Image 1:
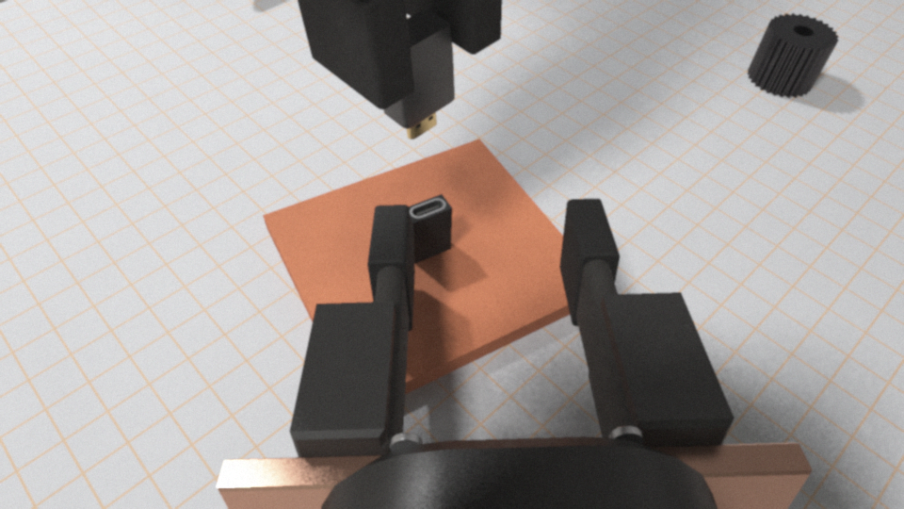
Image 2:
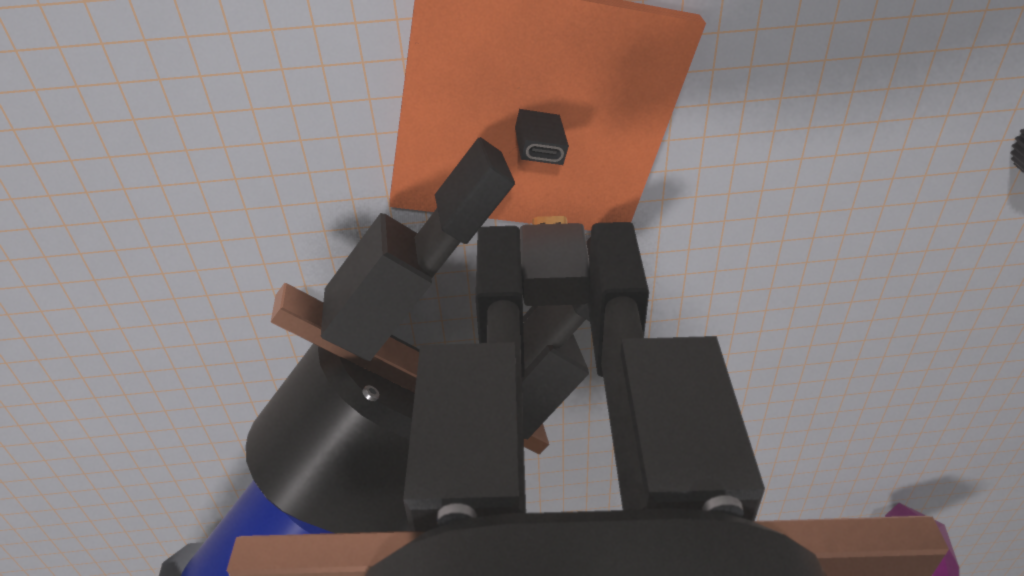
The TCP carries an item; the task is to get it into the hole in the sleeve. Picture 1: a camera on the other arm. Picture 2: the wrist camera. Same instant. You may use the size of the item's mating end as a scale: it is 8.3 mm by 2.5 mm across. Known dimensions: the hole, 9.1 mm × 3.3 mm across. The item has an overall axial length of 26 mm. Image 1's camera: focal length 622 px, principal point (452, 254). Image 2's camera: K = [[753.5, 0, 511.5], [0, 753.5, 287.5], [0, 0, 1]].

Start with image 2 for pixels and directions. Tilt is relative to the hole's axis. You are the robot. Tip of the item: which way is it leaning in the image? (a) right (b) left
a
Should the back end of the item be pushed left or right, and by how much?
Right, 4.2°
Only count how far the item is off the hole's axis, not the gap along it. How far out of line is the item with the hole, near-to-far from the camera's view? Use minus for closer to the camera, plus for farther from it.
+1 mm
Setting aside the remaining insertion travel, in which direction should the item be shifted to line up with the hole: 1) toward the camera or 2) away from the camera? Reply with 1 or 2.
1
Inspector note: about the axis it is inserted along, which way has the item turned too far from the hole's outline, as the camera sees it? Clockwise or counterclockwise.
counterclockwise
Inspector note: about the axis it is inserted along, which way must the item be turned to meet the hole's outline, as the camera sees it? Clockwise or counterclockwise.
clockwise
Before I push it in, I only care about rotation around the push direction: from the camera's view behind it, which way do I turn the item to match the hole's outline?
Clockwise
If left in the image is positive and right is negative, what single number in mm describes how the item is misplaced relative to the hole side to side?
+3 mm
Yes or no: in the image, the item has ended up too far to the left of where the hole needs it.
Yes
